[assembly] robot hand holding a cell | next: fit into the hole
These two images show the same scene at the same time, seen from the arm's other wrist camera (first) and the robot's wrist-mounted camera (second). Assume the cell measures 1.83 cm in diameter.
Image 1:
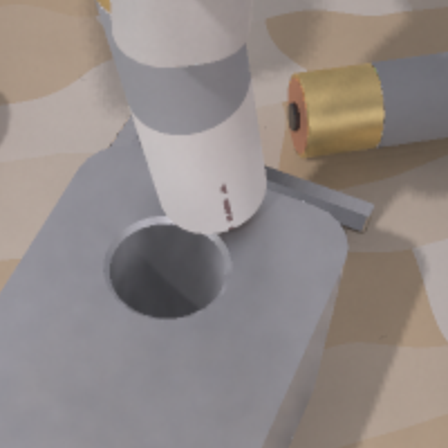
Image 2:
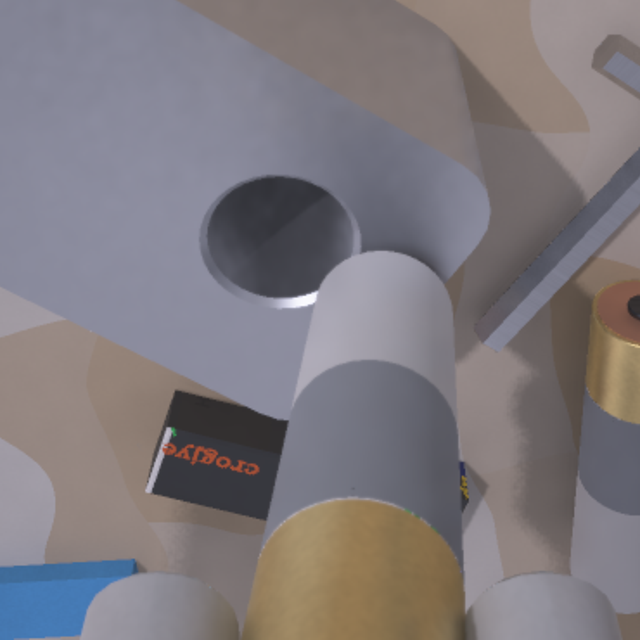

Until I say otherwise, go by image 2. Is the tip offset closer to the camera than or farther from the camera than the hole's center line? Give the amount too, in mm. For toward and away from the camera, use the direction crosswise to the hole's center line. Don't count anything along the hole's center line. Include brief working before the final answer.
Image 2: tip at [383, 313], hole at [280, 243]
Image 1: tip at [212, 188], hole at [167, 266]
Let g be the gap along the axis, d the offset away from image 2's camera, and s the offset to the right in image 2
s ≈ 13.7 mm
In image 2 it looks 7.8 mm out along the axis: 0.59 g + 0.8 d - 0.07 s = 7.8
In image 1 it looks 7.7 mm across the axis (right is positive): 0.99 d - 0.13 s = 7.7
Solving: g = 1.9 mm, d = 9.6 mm
Answer: 9.6 mm farther
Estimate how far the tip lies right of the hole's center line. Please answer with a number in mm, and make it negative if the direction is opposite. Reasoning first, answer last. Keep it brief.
Tip at [383, 313], hole at [280, 243]
Gap along the axis ≈ 1.8 mm
Pushed straight in, it lands at [382, 304]
Its miss has a component of 104.1 px right
Scale that way ≈ 7.6 px/mm
Offset = 104.1 / 7.6 = 13.7 mm
Answer: 13.7
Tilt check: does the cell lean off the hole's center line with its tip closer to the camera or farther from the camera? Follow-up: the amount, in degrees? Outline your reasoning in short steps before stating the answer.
If it were straight, the cell would be seen about 40° from end-on
It's seen about 29° from end-on
Its back end leans 40 - 29 = 11° closer to the camera, so its tip points farther from the camera
Answer: 11 deg farther
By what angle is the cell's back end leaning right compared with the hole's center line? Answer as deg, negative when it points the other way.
-5
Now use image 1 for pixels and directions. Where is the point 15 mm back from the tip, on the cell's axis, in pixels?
[199, 132]
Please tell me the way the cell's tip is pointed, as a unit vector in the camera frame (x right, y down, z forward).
[0.18, 0.36, 0.91]
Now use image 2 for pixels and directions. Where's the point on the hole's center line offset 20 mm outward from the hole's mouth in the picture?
[269, 350]
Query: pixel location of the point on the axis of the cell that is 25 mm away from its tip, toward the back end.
[373, 428]
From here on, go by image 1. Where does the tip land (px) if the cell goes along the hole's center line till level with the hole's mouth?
[212, 195]
